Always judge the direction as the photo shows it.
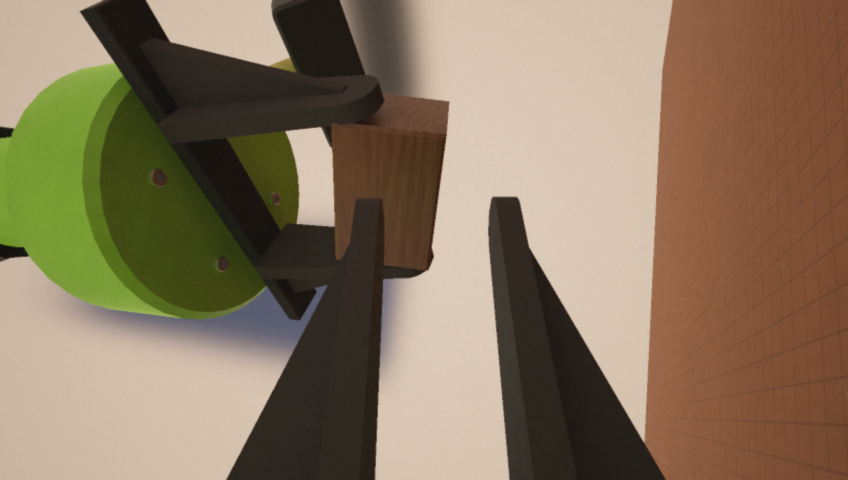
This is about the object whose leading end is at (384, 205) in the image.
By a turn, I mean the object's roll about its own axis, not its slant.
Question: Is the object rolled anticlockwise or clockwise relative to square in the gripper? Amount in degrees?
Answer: 19° clockwise
